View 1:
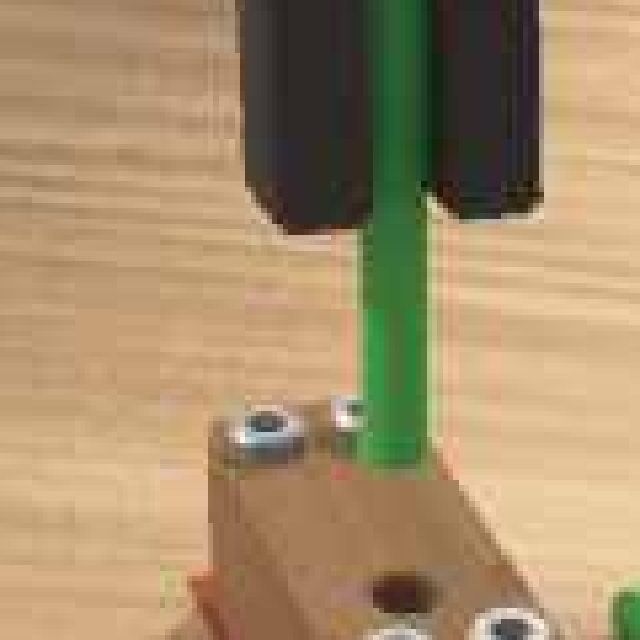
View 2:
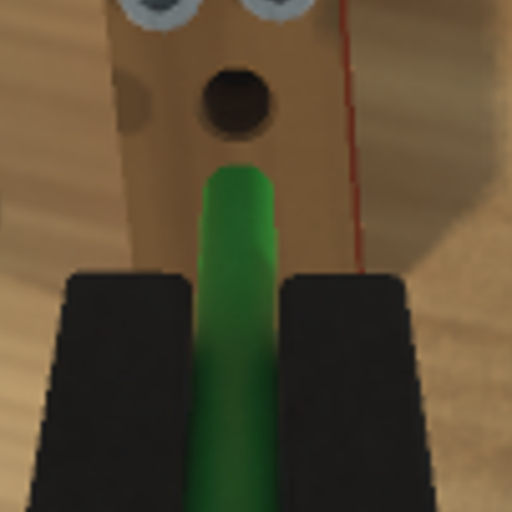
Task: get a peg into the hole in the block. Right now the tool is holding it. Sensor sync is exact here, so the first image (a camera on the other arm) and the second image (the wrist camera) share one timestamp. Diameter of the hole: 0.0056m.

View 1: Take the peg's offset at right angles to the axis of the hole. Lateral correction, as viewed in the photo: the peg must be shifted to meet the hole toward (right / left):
Right
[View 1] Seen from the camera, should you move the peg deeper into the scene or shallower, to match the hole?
Shallower
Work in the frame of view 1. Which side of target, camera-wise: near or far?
Far.
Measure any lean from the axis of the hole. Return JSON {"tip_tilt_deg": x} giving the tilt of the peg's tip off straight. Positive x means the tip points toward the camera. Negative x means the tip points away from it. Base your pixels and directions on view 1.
{"tip_tilt_deg": 6}
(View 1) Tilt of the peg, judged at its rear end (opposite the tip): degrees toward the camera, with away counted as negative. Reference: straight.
-6°
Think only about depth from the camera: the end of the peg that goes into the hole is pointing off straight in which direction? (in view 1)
Toward the camera
